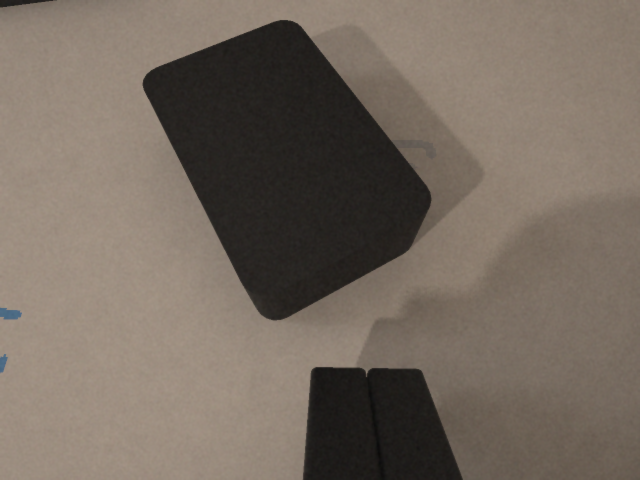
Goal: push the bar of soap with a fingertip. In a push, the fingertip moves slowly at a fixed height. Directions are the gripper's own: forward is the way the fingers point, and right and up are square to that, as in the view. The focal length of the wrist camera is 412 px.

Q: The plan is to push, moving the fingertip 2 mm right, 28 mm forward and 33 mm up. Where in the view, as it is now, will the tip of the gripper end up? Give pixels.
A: (368, 231)

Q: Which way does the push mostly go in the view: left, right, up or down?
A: up

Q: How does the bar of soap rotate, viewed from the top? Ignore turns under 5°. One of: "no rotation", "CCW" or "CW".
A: CCW
